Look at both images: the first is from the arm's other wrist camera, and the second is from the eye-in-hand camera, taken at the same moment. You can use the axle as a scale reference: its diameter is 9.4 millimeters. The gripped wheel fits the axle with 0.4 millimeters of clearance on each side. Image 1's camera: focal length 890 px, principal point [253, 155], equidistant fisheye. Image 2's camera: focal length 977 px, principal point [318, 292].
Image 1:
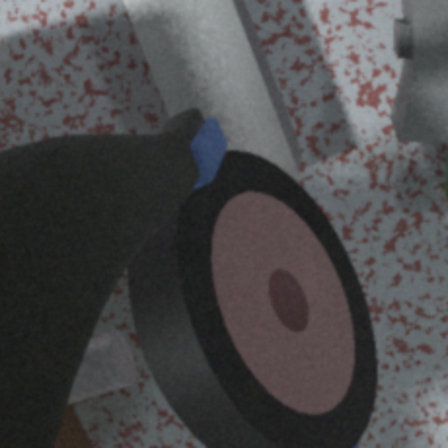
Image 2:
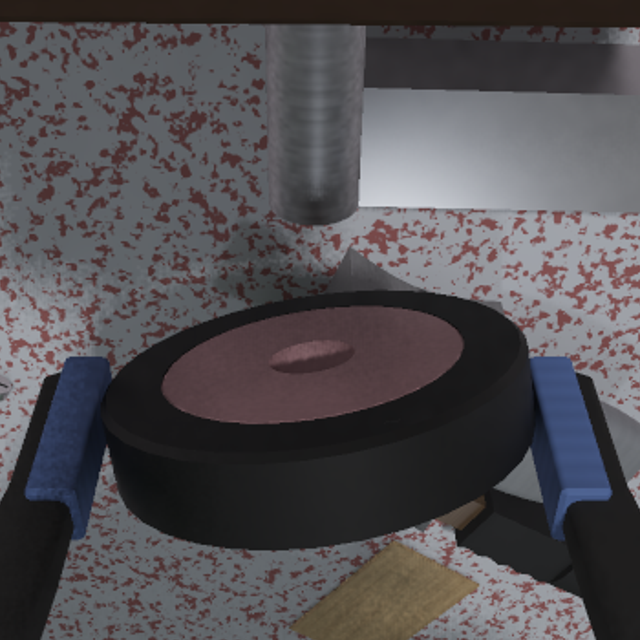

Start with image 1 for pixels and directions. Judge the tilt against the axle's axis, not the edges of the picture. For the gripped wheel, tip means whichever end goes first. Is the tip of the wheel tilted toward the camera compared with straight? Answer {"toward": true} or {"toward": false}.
{"toward": false}
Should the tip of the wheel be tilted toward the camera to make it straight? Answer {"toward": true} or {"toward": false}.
{"toward": true}
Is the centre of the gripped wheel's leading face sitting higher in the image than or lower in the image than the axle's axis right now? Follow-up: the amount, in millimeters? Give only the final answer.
0 mm
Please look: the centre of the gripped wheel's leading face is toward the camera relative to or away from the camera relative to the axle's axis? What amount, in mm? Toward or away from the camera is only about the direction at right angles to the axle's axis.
toward, 1 mm
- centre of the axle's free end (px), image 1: [123, 357]
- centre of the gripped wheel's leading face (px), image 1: [237, 320]
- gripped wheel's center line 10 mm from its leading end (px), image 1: [289, 300]
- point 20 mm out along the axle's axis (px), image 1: [236, 319]
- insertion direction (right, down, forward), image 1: [-0.92, 0.35, 0.16]
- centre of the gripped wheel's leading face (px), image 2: [311, 356]
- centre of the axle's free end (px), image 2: [313, 202]
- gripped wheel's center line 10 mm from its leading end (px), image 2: [323, 434]
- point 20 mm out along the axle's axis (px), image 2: [312, 350]
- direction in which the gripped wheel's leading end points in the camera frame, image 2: [-0.14, -0.95, -0.29]
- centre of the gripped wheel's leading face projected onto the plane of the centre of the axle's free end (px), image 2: [313, 205]
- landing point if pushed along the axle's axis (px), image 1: [122, 359]
